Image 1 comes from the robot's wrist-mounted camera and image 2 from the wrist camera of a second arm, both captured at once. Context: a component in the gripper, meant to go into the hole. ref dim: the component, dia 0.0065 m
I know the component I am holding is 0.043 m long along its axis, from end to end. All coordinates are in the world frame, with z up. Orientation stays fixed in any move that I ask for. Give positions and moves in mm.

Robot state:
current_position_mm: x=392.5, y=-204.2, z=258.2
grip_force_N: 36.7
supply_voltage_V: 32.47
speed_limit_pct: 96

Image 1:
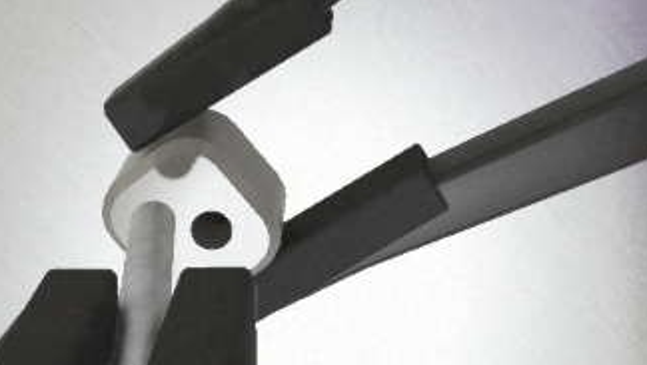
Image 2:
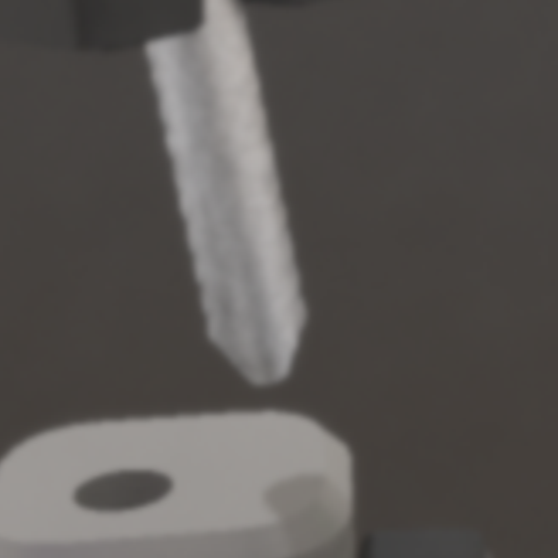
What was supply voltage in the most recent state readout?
32.47 V
